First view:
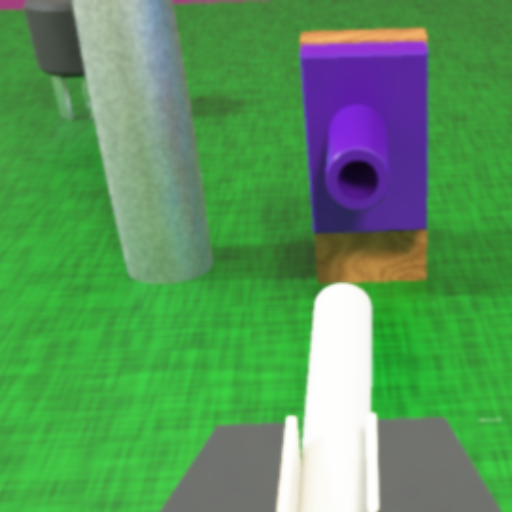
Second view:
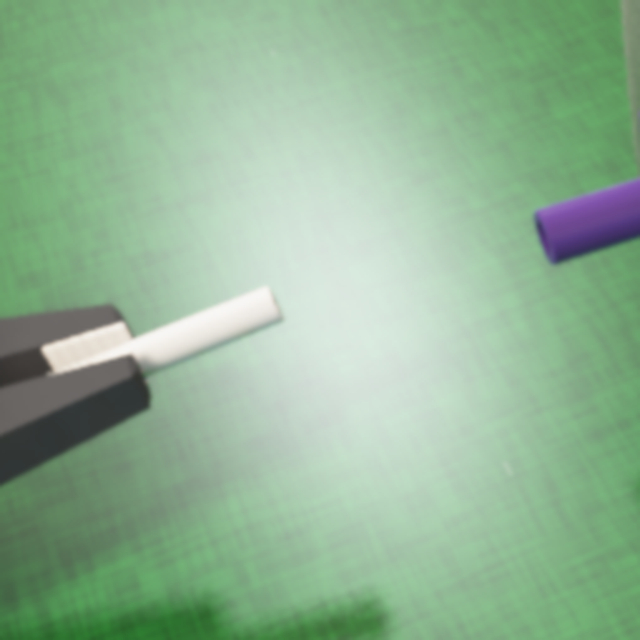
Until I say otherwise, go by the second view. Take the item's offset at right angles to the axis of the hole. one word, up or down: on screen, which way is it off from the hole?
up
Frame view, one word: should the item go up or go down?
down
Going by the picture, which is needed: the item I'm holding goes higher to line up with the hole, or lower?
lower
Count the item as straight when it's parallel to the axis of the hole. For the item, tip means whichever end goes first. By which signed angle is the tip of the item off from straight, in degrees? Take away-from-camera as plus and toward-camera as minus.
-5°
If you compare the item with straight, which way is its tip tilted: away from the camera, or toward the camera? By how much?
Toward the camera, 5 degrees
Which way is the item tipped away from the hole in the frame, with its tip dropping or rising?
rising
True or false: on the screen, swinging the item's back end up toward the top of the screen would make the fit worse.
False
